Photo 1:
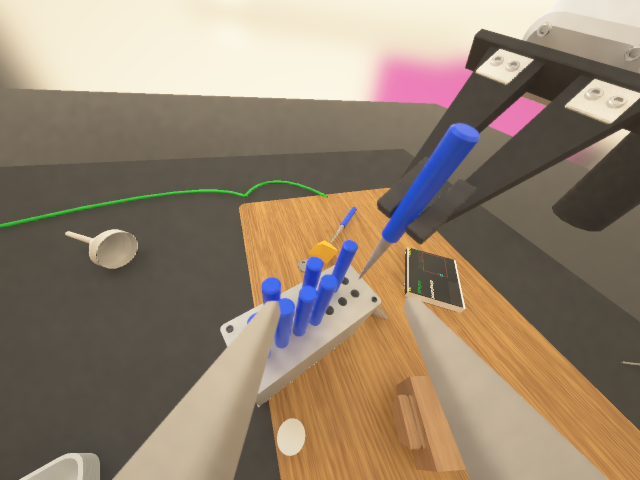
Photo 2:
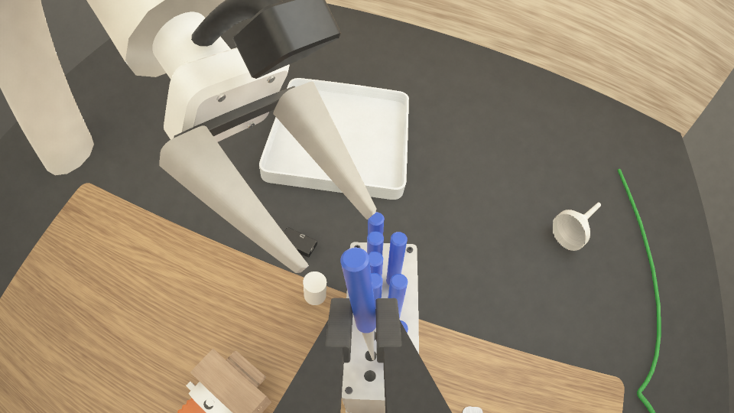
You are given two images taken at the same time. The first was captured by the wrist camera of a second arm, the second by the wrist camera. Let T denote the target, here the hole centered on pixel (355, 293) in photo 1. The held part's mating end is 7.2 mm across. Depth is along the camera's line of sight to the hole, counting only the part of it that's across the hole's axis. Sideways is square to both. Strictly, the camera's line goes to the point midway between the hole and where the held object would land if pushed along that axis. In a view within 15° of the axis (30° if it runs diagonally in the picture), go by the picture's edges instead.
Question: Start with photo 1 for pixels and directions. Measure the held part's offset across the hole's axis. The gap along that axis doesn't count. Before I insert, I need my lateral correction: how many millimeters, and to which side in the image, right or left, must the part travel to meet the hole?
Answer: 3 mm, right

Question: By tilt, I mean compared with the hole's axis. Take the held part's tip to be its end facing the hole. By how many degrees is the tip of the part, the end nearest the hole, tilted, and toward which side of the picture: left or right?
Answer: 3° to the left

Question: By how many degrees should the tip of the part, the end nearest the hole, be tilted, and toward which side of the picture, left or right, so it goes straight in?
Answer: 3° to the right

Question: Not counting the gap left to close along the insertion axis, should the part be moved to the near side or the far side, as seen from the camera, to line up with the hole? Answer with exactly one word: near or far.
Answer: far

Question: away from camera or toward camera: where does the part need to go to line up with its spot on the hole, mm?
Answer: away from camera, 4 mm

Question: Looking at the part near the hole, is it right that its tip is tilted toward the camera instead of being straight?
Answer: No

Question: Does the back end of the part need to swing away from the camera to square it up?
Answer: Yes
